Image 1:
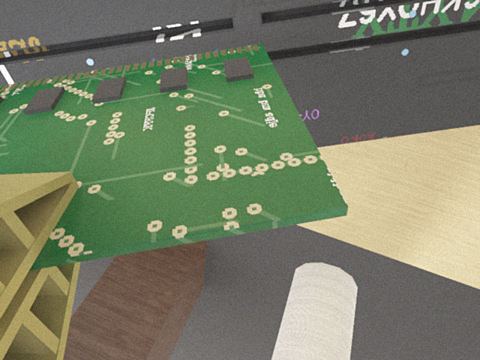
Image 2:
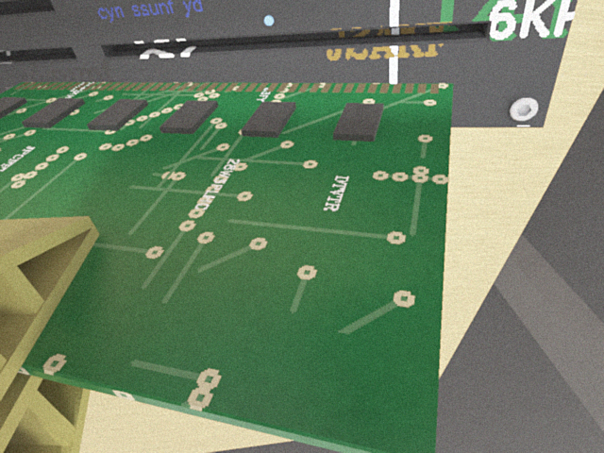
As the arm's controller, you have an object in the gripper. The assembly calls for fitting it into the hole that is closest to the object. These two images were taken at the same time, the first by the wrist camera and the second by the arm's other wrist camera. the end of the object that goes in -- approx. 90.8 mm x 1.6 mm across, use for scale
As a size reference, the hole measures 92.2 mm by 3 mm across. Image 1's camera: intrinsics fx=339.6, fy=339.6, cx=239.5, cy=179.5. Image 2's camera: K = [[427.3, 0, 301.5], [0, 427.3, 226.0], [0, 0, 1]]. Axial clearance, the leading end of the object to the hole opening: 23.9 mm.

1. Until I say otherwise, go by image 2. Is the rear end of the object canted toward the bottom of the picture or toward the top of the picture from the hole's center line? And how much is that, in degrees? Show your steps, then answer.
Leading end at [206, 86]
30 mm back along its center line: [116, 173]
If it were straight, that would be at [126, 173]
The difference has a component of 1.1 px toward the bottom of the picture
At about 6.08 px/mm, that's 1.1 / 6.08 = 0.2 mm
Its rear end leans asin(0.2 / 30) = 0° that way
Answer: 0°
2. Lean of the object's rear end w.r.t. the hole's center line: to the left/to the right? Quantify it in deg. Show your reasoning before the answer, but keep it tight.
Leading end at [206, 86]
30 mm back along its center line: [116, 173]
If it were straight, that would be at [126, 173]
The difference has a component of 11.0 px to the left
At about 6.39 px/mm, that's 11.0 / 6.39 = 1.7 mm
Its rear end leans asin(1.7 / 30) = 3° that way, so its leading end points to the right
Answer: Left, 3°
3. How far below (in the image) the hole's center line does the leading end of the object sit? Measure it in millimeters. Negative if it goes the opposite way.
+0.7
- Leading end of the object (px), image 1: [84, 74]
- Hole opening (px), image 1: [83, 45]
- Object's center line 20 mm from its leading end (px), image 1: [62, 113]
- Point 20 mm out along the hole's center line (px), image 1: [62, 72]
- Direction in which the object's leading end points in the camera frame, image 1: [-0.13, -0.64, 0.76]
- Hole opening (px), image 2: [272, 42]
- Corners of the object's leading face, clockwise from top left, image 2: [30, 81], [439, 82], [438, 92], [34, 88]
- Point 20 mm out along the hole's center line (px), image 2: [245, 77]
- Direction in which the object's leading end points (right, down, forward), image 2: [0.27, -0.65, 0.71]
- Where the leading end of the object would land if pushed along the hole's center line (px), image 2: [244, 43]
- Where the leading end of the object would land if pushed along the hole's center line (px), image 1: [106, 43]
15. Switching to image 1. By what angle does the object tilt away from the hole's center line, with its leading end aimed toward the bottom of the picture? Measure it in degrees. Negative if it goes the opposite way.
0
